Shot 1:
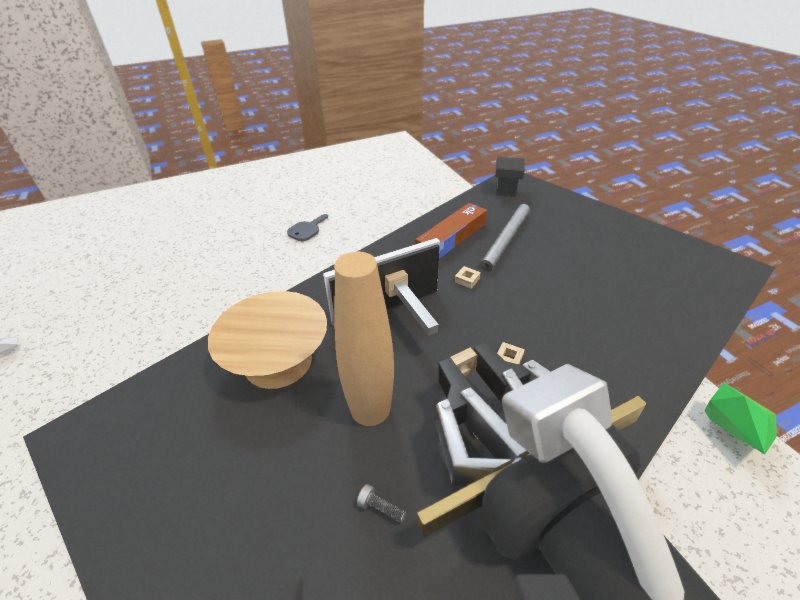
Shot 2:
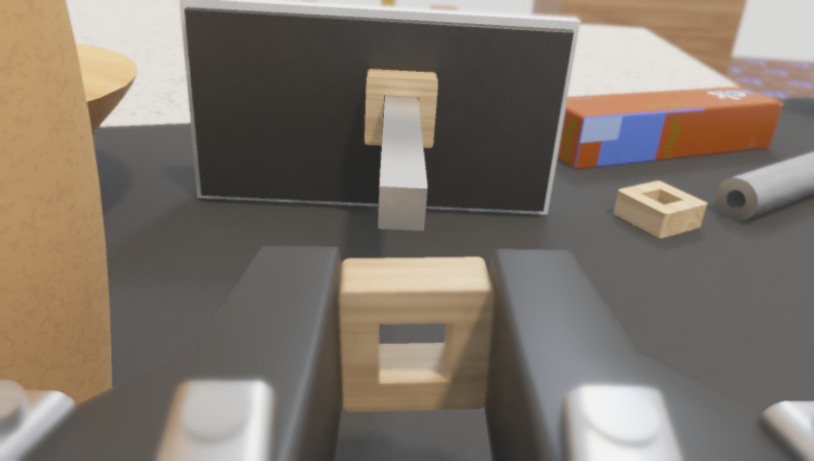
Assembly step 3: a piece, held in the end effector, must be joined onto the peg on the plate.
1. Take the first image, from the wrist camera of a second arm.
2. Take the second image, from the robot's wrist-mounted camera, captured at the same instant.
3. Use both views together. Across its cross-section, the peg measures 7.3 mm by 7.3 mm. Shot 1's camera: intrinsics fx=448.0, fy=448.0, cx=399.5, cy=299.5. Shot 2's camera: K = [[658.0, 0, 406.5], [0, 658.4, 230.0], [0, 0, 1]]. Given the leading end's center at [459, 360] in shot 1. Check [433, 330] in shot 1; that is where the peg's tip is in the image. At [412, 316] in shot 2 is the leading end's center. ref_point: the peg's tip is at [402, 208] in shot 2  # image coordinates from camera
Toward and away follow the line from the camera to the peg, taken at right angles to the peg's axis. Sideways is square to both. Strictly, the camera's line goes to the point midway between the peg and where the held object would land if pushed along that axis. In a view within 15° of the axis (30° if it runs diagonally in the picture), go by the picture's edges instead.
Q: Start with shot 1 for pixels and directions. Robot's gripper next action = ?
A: Turn the piece 2.6° clockwise, as seen from its rear end. Shift the piece 1.0 mm left. Then push it straight on.
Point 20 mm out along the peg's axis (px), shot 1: [449, 350]
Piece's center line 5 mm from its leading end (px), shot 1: [464, 366]
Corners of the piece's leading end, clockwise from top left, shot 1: [448, 357], [470, 346], [469, 363], [448, 373]
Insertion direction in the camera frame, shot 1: [-0.45, -0.59, 0.66]
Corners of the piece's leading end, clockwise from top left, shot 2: [341, 257], [484, 256], [475, 368], [345, 371]
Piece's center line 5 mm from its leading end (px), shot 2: [414, 342]
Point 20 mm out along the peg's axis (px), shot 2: [403, 275]
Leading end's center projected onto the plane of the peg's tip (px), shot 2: [408, 205]
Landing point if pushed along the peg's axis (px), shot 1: [434, 329]
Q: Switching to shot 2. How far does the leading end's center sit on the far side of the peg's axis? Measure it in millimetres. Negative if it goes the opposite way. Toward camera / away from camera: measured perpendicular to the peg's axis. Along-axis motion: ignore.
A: -0.5
